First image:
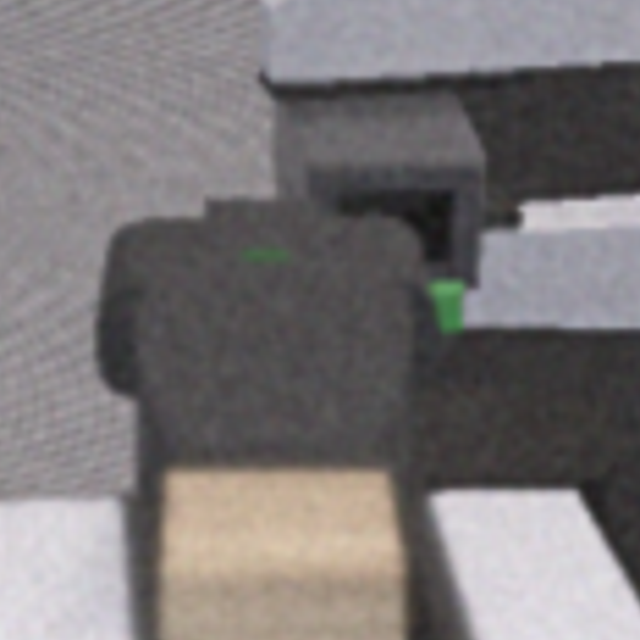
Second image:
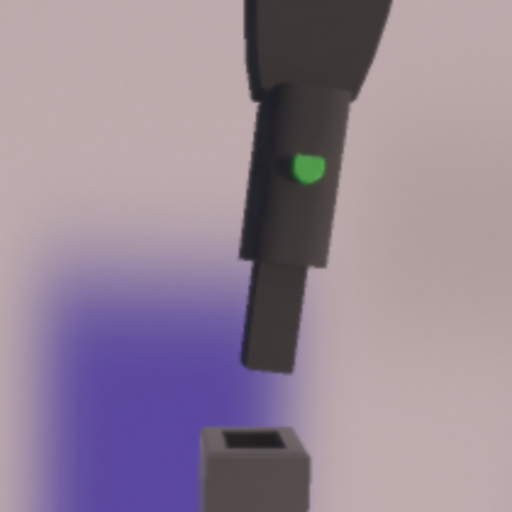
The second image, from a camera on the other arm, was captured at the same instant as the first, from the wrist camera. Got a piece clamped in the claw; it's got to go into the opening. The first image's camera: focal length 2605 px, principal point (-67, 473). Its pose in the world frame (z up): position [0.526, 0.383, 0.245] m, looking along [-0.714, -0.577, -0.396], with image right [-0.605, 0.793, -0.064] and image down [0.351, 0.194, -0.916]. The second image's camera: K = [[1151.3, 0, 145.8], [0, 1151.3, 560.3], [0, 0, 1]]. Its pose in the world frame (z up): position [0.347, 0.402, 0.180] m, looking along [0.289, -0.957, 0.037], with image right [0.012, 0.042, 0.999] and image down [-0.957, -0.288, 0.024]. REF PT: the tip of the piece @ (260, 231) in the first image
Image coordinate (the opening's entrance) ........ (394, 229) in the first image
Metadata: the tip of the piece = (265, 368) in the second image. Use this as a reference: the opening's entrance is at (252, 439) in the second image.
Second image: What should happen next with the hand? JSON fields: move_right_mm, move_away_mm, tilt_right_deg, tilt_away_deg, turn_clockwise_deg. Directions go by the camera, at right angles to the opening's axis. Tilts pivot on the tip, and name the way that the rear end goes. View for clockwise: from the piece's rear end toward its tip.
{"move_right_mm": -0.9, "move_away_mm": -8.9, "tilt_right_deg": -6, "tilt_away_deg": -5, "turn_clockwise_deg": 0}

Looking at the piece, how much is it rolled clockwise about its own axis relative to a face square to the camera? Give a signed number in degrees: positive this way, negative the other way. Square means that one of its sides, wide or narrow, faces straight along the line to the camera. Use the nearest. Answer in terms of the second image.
-7
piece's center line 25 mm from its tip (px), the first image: (266, 349)
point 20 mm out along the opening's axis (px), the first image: (440, 354)
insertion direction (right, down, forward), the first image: [0.03, -0.43, 0.90]
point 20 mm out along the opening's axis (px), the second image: (260, 199)
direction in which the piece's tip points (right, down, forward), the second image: [-0.11, 0.96, 0.25]
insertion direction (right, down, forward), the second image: [0.00, 0.95, 0.32]
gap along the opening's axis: 4.7 mm
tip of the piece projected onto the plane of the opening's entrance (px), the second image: (263, 418)
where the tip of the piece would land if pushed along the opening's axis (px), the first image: (253, 205)
